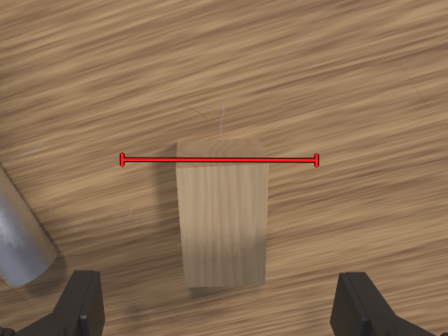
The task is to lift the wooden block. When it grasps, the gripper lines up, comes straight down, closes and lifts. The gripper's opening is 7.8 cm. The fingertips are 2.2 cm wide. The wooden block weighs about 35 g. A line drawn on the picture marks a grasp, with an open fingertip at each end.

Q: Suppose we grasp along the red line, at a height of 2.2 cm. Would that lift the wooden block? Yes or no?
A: Yes
